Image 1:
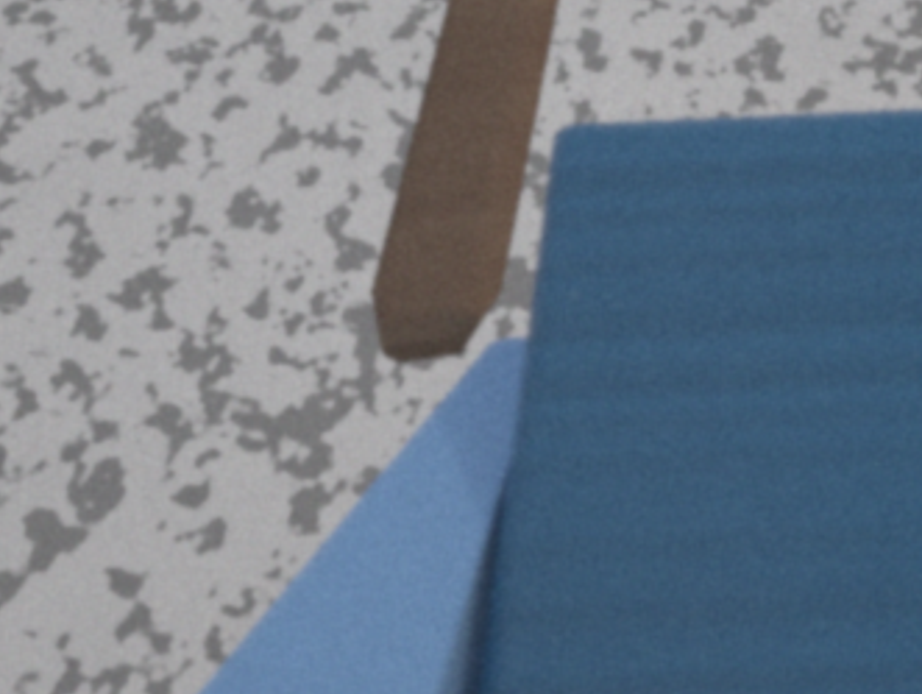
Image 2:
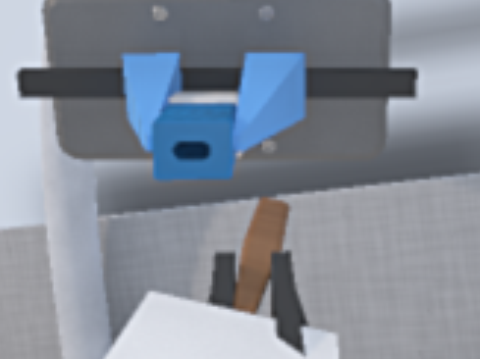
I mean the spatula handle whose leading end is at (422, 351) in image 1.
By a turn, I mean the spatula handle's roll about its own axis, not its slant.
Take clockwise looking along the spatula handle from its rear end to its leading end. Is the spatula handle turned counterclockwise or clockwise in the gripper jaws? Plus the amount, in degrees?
clockwise, 13 deg
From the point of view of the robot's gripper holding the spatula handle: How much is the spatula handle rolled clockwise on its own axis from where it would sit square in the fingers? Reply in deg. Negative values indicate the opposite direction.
13
